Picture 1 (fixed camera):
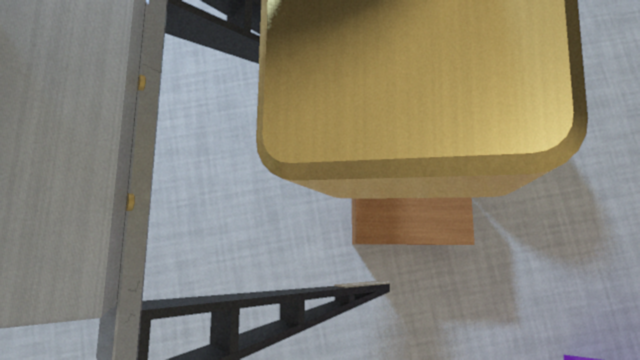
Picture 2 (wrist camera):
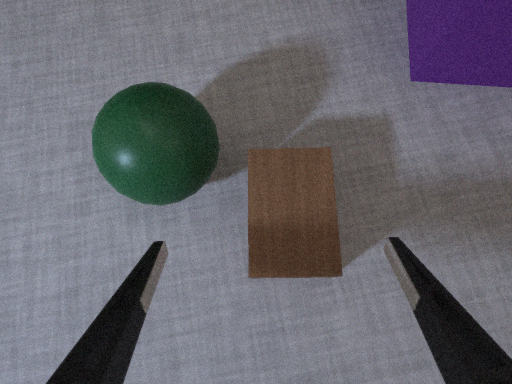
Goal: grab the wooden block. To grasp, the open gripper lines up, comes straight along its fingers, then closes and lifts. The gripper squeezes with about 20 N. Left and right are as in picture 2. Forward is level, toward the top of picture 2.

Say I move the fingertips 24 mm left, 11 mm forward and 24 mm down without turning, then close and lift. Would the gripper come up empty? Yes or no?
Yes
